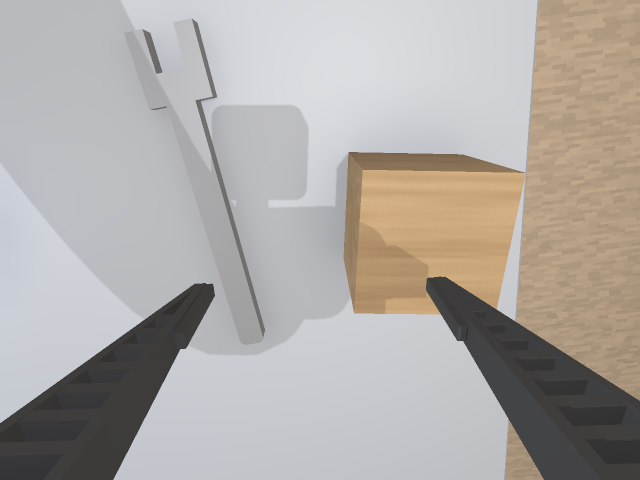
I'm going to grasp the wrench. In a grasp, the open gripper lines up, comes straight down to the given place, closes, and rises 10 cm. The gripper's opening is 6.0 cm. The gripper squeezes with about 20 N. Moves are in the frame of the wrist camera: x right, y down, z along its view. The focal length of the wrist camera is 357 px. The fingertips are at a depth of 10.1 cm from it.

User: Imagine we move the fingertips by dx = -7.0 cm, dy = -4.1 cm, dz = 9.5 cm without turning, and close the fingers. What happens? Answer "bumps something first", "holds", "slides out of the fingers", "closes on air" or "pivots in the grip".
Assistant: holds
